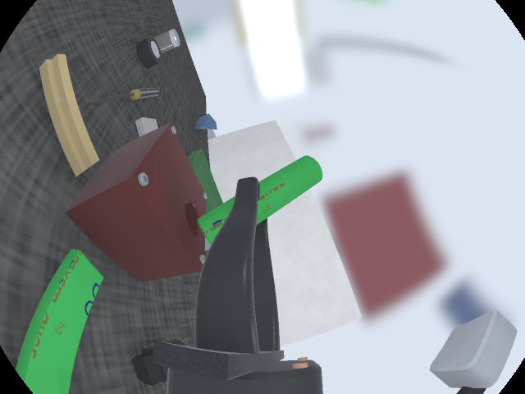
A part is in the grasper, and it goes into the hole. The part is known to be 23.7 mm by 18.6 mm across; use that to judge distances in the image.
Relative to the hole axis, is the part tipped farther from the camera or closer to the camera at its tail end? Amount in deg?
18 degrees farther
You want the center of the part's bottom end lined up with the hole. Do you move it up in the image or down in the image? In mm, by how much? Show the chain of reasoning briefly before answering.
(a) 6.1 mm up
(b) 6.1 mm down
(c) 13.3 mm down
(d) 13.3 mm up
Tip at (205, 236), hole at (194, 218)
Gap along the axis ≈ 9.6 mm
Pushed straight in, it lands at (192, 239)
Its miss has a component of 19.9 px down in the image
Scale that way ≈ 1.5 px/mm
Offset = 19.9 / 1.5 = 13.3 mm
Answer: d
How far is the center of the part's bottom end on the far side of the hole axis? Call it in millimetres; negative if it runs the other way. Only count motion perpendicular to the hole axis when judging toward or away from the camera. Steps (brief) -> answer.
Tip at (205, 236), hole at (194, 218)
Gap along the axis ≈ 9.6 mm
Pushed straight in, it lands at (192, 239)
Its miss has a component of 7.5 px closer to the camera
Scale that way ≈ 0.55 px/mm
Offset = 7.5 / 0.55 = 13.6 mm
Answer: -13.6
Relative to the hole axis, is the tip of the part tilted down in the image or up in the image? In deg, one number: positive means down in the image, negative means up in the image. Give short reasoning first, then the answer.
Tip at (205, 236)
50 mm back along its center line: (269, 195)
If it were straight, that would be at (283, 214)
The difference has a component of 21.3 px up in the image
At about 1.56 px/mm, that's 21.3 / 1.56 = 13.7 mm
Its tail end leans asin(13.7 / 50) = 16° that way, so its tip points down in the image
Answer: 16
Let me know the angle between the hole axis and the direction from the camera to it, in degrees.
69
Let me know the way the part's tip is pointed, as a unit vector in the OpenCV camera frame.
[-0.80, 0.51, -0.33]
